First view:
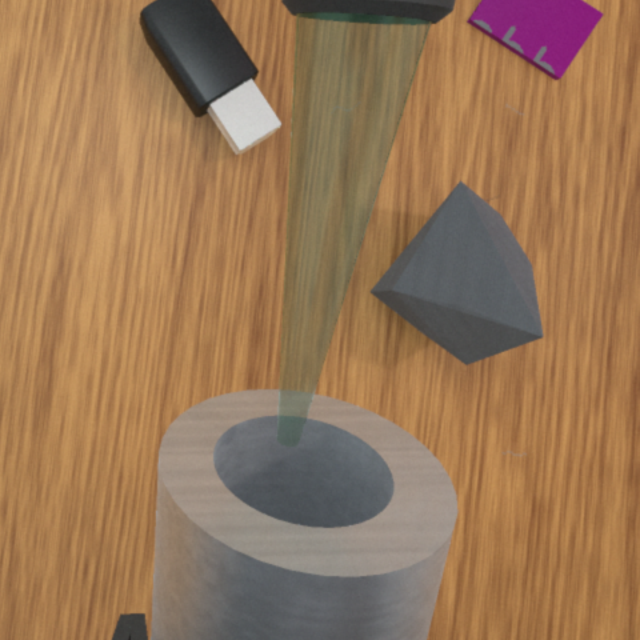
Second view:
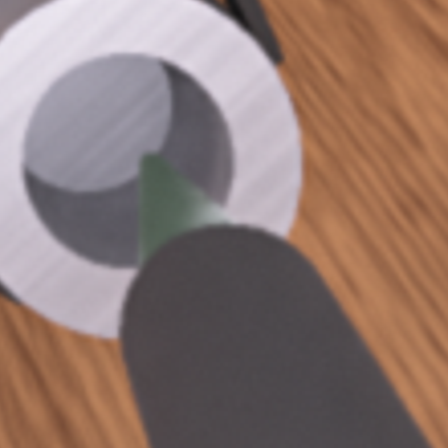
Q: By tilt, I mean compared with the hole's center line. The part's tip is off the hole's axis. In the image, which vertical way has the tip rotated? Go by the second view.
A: Up
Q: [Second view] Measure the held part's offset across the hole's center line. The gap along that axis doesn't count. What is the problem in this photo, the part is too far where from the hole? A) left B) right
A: B
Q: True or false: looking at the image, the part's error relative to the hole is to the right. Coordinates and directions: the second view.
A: True
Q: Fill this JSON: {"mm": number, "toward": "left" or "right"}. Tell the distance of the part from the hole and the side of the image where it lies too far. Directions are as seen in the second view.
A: {"mm": 1.8, "toward": "right"}
